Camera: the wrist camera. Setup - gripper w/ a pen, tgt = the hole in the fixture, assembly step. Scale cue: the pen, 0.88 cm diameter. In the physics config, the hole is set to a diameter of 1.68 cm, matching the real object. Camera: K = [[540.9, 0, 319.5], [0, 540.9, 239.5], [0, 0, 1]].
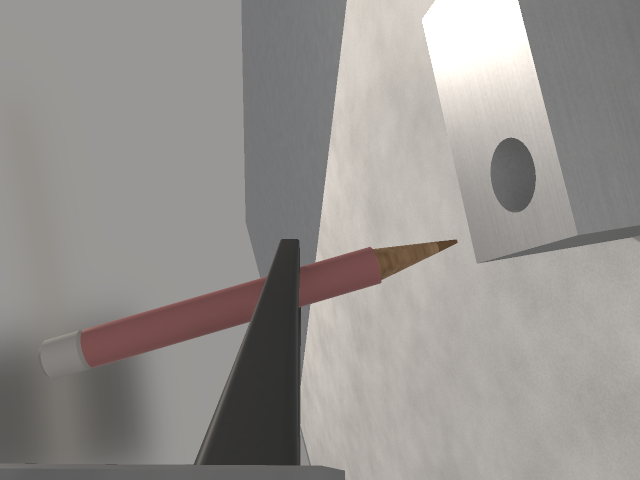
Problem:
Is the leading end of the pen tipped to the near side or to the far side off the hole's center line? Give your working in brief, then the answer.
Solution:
If it were straight, the pen would be seen about 62° from end-on
It's seen about 72° from end-on
Its back end leans 72 - 62 = 10° to the far side, so its leading end points to the near side
Final answer: Near side
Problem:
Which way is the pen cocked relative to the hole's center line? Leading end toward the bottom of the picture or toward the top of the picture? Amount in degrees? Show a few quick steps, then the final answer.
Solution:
Leading end at (456, 241)
50 mm back along its center line: (250, 301)
If it were straight, that would be at (244, 274)
The difference has a component of 30.8 px toward the bottom of the picture
At about 4.56 px/mm, that's 30.8 / 4.56 = 6.8 mm
Its back end leans asin(6.8 / 50) = 8° that way, so its leading end points toward the top of the picture
Final answer: Up, 8°
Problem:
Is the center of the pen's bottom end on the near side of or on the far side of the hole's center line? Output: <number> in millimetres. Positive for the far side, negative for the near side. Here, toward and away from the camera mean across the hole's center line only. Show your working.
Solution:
Leading end at (456, 241), hole at (511, 175)
Gap along the axis ≈ 11.1 mm
Pushed straight in, it lands at (498, 234)
Its miss has a component of 20.9 px to the far side
Scale that way ≈ 2.52 px/mm
Offset = 20.9 / 2.52 = 8.3 mm
Final answer: 8.3
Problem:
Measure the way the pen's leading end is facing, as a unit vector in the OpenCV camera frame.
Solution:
[0.96, -0.27, 0.08]
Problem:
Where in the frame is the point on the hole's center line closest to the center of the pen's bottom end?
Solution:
(467, 181)
